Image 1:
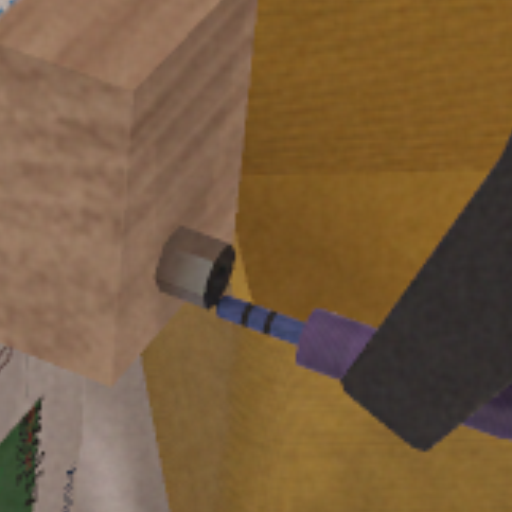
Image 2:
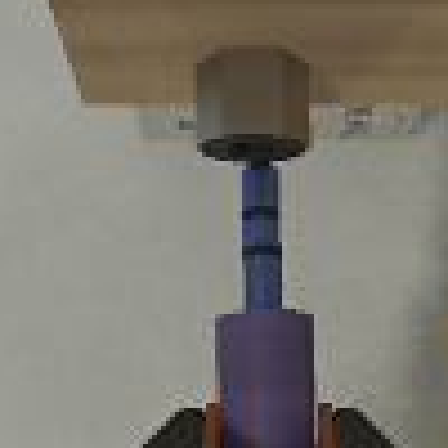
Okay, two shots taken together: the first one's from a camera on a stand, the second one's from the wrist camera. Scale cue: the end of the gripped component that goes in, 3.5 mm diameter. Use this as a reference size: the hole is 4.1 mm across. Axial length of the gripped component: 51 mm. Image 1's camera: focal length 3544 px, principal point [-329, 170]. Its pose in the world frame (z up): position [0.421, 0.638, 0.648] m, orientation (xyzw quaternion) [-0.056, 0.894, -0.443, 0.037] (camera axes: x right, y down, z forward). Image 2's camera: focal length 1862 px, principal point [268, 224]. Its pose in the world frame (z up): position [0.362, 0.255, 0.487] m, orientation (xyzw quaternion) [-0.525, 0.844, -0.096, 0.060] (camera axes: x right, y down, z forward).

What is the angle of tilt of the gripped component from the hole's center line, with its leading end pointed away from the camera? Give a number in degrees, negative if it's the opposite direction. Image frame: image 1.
-1

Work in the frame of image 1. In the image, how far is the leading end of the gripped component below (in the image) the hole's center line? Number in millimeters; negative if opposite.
+4

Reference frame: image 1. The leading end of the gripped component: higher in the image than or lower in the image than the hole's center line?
lower

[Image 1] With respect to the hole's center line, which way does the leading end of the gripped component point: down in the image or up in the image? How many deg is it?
down, 1°

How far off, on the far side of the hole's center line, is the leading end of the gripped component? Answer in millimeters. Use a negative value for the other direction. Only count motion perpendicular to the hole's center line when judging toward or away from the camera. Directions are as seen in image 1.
+4

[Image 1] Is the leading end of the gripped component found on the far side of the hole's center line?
yes
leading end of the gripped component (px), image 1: [219, 304]
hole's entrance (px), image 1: [219, 276]
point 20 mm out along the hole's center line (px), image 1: [347, 325]
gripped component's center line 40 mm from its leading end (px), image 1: [481, 398]
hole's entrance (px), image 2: [252, 149]
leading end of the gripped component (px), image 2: [259, 166]
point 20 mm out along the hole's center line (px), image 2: [252, 374]
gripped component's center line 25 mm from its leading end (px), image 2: [267, 441]
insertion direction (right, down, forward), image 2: [0.00, -0.97, 0.22]
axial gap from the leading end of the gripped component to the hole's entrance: 0 mm
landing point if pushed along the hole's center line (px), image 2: [259, 164]
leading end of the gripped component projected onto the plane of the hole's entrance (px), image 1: [218, 304]
